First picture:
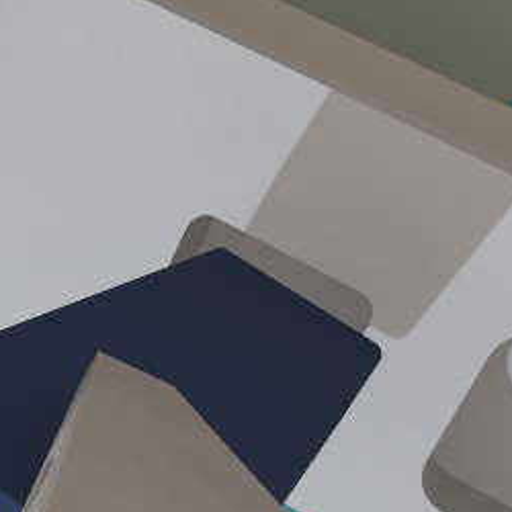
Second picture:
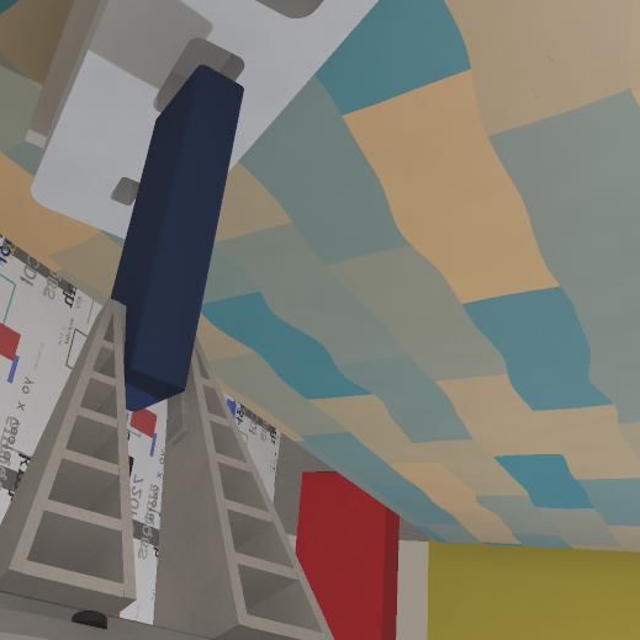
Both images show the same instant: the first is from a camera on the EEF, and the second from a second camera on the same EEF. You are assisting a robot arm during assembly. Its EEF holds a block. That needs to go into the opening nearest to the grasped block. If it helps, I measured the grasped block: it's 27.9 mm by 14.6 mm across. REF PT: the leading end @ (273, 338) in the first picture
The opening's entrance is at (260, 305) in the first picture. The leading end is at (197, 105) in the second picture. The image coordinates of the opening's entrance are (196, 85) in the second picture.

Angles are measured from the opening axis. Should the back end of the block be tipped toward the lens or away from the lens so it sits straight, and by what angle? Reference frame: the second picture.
Toward the lens, 2°

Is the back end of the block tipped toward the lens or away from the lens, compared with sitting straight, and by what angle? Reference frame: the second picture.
Away from the lens, 2°

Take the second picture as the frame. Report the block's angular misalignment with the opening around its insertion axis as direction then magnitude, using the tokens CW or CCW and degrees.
CW 4

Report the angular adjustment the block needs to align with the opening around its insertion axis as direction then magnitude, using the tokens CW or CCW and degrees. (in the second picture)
CCW 4

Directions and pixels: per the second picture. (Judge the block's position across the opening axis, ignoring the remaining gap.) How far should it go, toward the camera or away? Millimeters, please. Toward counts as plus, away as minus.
-4.8 mm

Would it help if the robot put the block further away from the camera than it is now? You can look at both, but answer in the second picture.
Yes

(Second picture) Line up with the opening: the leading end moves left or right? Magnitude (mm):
Left, 1.6 mm

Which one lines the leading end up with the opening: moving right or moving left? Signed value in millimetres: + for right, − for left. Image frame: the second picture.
-1.6

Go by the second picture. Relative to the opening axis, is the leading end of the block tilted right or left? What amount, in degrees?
Right, 1°
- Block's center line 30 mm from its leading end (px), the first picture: (213, 385)
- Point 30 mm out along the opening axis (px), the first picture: (211, 347)
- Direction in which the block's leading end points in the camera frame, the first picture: [0.36, -0.18, 0.92]
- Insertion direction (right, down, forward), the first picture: [0.32, -0.20, 0.92]
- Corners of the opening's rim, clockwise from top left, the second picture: (193, 33), (249, 61), (199, 130), (149, 107)
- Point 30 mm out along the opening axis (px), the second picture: (180, 163)
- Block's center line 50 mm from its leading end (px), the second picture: (164, 254)
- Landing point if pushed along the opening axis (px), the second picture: (204, 74)
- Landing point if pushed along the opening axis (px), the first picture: (289, 321)

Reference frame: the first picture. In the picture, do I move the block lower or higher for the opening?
Move it higher in the picture.

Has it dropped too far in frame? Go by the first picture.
Yes
